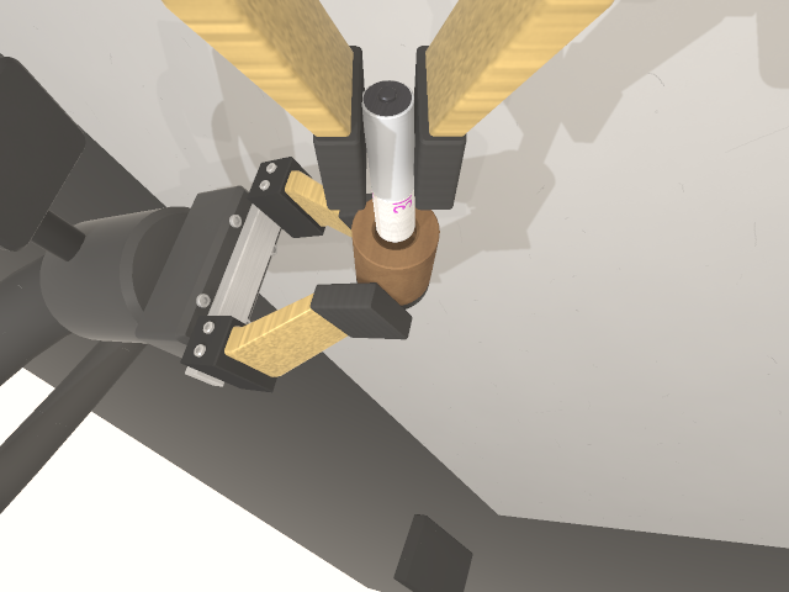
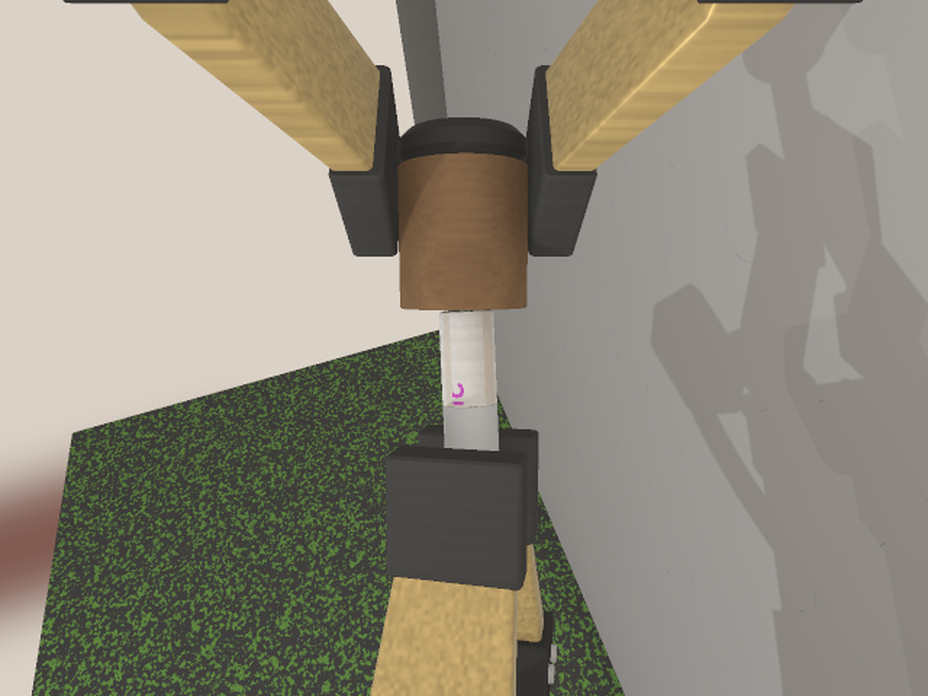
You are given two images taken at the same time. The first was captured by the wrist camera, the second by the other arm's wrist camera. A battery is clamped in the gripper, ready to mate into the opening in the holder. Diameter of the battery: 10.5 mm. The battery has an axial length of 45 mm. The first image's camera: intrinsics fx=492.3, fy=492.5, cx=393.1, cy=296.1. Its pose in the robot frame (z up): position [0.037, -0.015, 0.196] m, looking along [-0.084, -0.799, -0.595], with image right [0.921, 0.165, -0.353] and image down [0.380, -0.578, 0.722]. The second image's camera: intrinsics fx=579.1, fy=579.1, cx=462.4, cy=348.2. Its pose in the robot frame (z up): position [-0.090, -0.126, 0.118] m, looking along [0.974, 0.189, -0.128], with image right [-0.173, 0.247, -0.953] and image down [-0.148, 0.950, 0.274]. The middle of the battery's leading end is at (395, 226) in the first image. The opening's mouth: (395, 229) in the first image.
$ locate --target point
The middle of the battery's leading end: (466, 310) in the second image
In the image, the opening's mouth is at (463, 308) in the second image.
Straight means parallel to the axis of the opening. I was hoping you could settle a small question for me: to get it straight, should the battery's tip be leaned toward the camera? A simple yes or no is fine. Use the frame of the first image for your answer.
No

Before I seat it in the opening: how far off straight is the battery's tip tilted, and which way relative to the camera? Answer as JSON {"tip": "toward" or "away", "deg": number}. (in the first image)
{"tip": "toward", "deg": 2.7}

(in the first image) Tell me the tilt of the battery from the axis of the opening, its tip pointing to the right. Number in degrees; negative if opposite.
3.8
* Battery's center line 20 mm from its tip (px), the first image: (392, 178)
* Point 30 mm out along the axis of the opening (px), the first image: (399, 157)
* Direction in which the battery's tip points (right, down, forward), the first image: [0.04, 0.44, 0.90]
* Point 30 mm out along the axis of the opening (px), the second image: (464, 460)
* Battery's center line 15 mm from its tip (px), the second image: (469, 388)
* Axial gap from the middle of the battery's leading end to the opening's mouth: 0.5 mm
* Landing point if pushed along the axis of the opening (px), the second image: (466, 308)
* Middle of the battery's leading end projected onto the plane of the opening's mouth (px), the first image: (395, 227)

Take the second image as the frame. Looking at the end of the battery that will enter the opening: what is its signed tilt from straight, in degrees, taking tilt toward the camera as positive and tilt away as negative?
-4.2°

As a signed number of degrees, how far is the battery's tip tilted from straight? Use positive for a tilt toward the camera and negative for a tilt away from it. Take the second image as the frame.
-4.2°

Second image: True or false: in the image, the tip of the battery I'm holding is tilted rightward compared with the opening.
False

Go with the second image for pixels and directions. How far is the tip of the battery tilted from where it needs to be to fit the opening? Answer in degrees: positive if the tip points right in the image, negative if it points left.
-2.1°

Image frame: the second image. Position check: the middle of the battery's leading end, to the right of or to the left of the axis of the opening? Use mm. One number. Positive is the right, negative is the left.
0.4
